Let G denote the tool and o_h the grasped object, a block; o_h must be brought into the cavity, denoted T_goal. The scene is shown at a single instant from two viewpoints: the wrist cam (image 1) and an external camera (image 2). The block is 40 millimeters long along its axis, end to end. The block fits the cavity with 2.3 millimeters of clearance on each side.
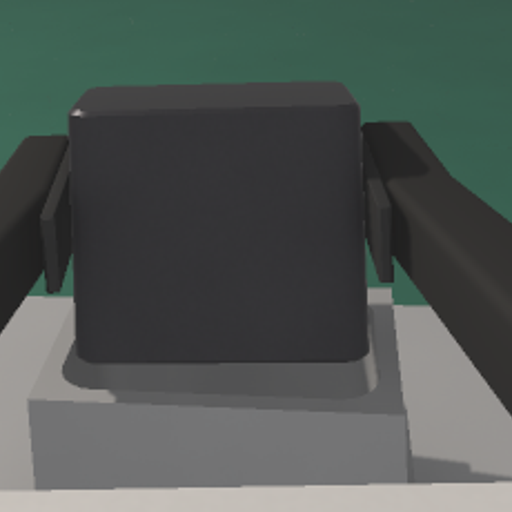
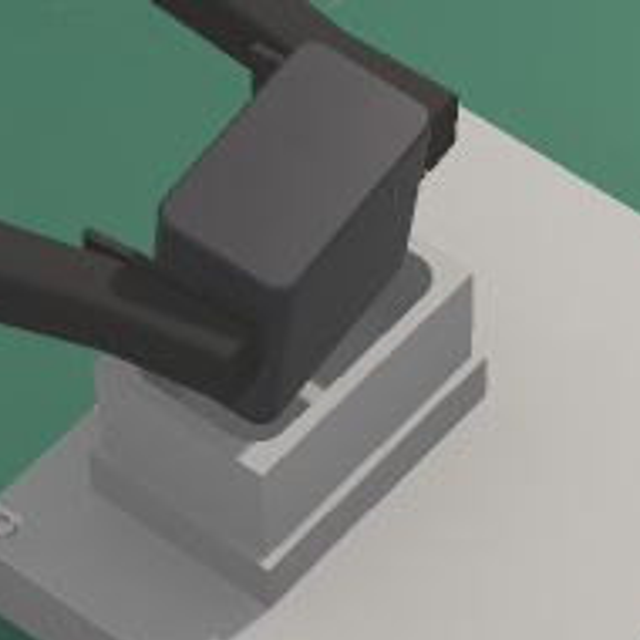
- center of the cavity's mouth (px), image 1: (222, 339)
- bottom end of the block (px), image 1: (221, 332)
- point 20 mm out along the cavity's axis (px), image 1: (216, 229)
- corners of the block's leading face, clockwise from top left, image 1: (97, 306), (348, 303), (367, 362), (77, 364)
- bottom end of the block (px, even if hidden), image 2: (276, 304)
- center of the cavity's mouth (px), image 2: (285, 318)
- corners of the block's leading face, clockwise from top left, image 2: (288, 182), (407, 256), (264, 430), (141, 353)
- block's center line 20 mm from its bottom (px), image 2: (286, 235)
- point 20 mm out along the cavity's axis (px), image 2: (281, 240)
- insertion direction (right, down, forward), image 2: [-0.04, 0.49, 0.87]
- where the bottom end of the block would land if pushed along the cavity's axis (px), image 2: (277, 313)
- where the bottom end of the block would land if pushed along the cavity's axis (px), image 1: (222, 345)

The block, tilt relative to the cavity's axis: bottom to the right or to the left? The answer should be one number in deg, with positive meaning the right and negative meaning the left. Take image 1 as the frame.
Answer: -1

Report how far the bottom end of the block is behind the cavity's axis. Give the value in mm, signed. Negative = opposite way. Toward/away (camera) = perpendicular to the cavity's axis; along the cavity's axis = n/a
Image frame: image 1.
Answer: -1.8

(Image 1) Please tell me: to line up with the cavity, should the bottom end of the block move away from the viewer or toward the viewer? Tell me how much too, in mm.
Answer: 1.8 mm away

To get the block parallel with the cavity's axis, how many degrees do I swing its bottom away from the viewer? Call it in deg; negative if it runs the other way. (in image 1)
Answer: 9

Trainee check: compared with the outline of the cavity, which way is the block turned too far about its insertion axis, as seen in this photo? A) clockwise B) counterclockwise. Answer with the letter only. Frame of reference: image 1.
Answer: B

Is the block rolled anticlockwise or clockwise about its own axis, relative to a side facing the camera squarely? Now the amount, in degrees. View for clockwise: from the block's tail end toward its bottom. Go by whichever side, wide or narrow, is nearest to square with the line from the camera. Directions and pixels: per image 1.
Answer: 1° clockwise

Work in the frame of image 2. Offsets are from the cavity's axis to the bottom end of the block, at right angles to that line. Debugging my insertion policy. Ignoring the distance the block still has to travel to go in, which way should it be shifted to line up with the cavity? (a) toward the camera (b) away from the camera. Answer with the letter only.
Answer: a

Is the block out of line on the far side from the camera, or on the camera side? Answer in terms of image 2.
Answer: On the far side from the camera, 1.1 mm.
